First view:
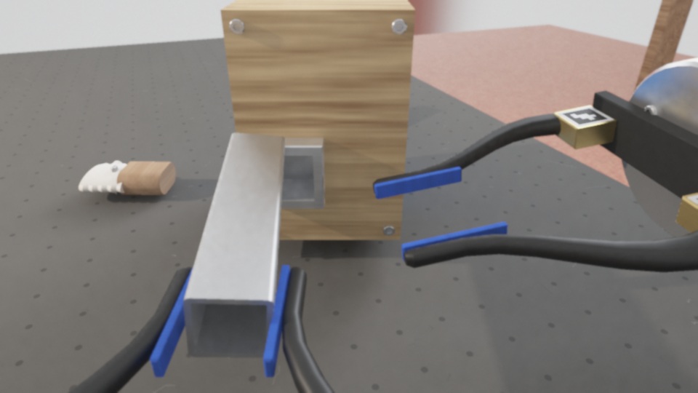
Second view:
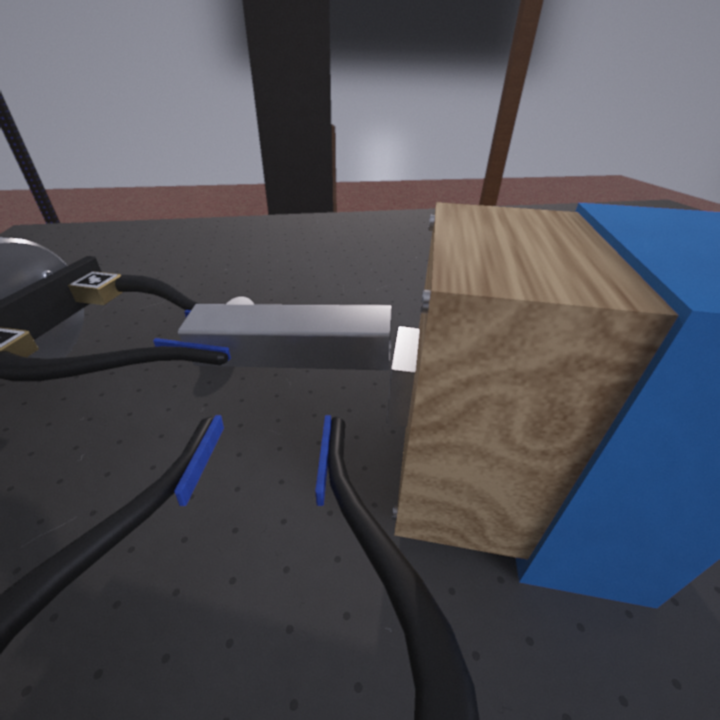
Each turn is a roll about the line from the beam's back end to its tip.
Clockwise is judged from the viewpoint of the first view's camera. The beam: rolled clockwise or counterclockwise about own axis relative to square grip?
Clockwise
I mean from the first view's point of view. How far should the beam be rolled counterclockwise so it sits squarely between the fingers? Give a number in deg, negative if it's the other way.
7
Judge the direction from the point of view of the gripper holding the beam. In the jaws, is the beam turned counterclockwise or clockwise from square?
Clockwise
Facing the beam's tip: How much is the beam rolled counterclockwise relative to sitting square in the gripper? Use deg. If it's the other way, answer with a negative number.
7
